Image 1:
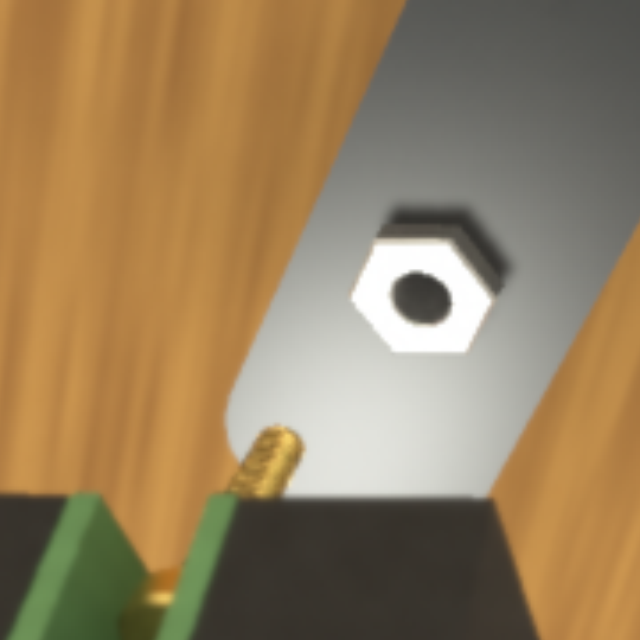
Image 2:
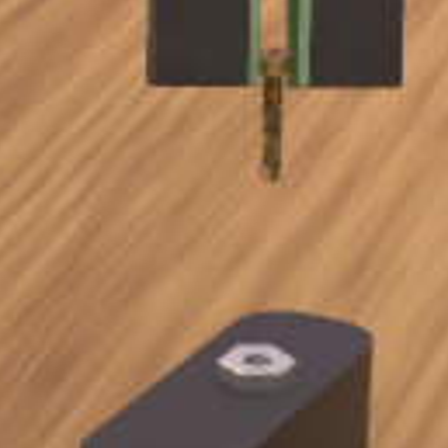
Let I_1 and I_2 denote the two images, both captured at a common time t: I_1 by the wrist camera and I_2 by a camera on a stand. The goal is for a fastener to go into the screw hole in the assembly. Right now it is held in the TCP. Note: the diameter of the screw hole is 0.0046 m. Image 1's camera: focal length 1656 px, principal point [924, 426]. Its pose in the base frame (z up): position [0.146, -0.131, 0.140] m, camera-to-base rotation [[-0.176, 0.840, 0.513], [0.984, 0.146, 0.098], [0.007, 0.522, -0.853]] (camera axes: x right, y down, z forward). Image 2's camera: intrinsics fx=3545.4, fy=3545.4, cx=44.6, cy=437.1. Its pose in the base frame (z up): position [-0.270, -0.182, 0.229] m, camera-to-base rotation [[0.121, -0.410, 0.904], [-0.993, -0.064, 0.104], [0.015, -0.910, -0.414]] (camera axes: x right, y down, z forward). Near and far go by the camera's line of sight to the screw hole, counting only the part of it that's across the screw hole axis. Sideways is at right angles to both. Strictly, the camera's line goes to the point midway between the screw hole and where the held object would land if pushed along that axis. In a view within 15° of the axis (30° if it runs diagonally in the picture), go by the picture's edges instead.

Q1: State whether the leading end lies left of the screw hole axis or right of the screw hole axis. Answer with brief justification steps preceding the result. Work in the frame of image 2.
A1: Leading end at [271, 179], screw hole at [257, 358]
Gap along the axis ≈ 30.2 mm
Pushed straight in, it lands at [262, 373]
Its miss has a component of 5.4 px right
Scale that way ≈ 6.82 px/mm
Offset = 5.4 / 6.82 = 0.8 mm
Final answer: right

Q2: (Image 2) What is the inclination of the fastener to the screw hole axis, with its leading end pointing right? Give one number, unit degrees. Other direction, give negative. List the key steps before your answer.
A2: Leading end at [271, 179]
10 mm back along its center line: [272, 112]
If it were straight, that would be at [273, 112]
The difference has a component of 1.5 px left
At about 7.08 px/mm, that's 1.5 / 7.08 = 0.2 mm
Its back end leans asin(0.2 / 10) = 1° that way, so its leading end points right
Final answer: 1

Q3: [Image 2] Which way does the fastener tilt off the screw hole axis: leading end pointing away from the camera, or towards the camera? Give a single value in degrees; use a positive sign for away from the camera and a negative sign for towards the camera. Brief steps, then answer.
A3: Leading end at [271, 179]
10 mm back along its center line: [272, 112]
If it were straight, that would be at [273, 112]
The difference has a component of 0.1 px away from the camera
At about 2.33 px/mm, that's 0.1 / 2.33 = 0.0 mm
Its back end leans asin(0.0 / 10) = 0° that way
Final answer: 0

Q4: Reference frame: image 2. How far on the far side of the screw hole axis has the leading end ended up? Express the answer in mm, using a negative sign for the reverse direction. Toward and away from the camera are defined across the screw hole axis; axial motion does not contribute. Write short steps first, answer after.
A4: Image 2: leading end at [271, 179], screw hole at [257, 358]
Image 1: leading end at [281, 444], screw hole at [421, 299]
Let g be the gap along the axis, d the offset away from image 2's camera, and s the offset to the right in image 2
s ≈ 0.8 mm
In image 2 it looks 25.7 mm out along the axis: 0.92 g + 0.39 d = 25.7
In image 1 it looks 11.8 mm out along the axis: 0.52 g + 0.77 d + 0.37 s = 11.8
Solving: g = 30.3 mm, d = -5.5 mm
Final answer: -5.5
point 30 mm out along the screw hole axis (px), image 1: [301, 516]
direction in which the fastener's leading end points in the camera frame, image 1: [-0.03, -0.53, 0.85]
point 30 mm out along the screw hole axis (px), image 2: [265, 167]
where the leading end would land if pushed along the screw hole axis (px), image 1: [408, 236]

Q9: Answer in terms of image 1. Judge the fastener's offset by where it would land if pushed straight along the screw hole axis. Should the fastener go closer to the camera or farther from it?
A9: Farther

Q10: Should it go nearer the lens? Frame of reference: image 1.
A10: No
